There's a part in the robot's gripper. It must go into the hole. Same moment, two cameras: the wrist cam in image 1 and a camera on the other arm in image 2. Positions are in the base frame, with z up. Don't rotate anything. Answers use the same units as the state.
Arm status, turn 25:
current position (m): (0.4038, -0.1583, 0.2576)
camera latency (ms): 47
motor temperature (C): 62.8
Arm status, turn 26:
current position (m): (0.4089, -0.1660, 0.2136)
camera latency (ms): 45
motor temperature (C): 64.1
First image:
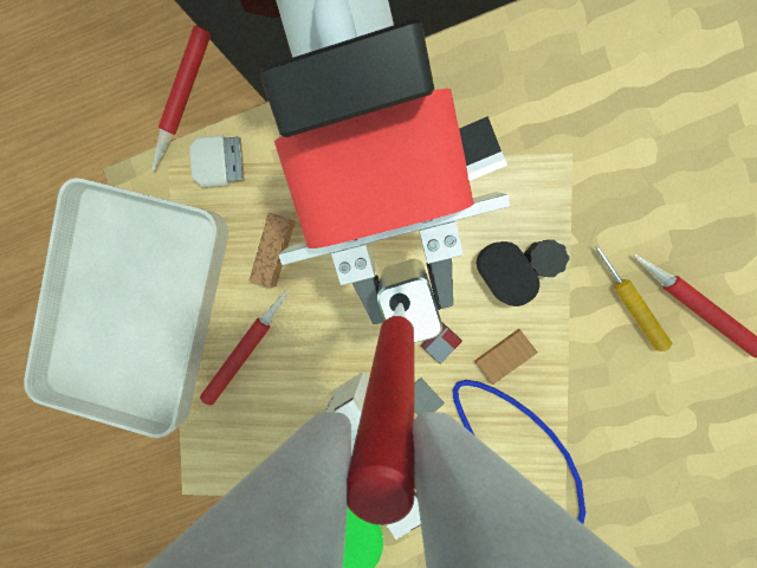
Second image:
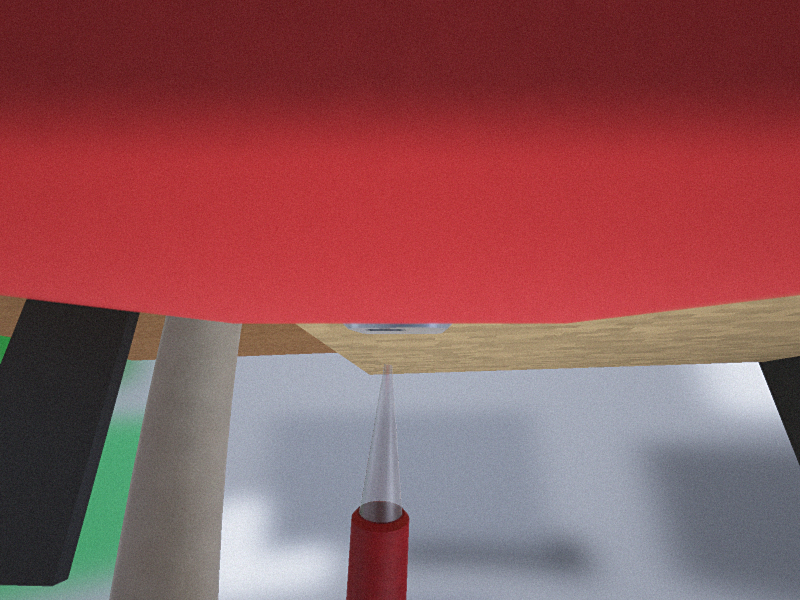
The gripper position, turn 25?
(0.4038, -0.1583, 0.2576)
